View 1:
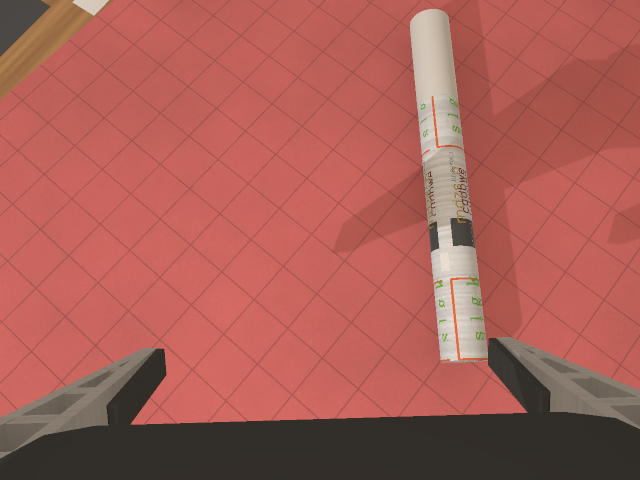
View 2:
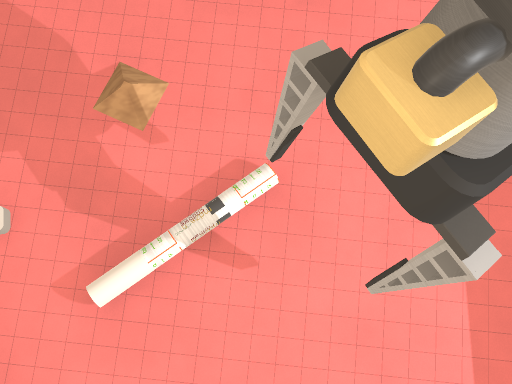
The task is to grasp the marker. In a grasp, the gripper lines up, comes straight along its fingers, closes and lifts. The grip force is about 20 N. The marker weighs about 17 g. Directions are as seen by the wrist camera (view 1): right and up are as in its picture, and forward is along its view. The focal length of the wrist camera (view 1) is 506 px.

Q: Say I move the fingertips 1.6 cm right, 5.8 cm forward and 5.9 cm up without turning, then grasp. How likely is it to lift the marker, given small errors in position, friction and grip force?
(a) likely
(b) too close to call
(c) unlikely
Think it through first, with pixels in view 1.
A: Open fingertips: [250, 174] and [478, 167]
Their height above the table: 0.6 cm
Way in: clear.
The fingers overlap it by 1.2 cm from their tips.
Width at the pads: 1.5 cm
Once gripped, the pads press on it head-on.
Weight: about 17 g
Center of mass: [444, 173]
The pads can hold that.
Answer: a
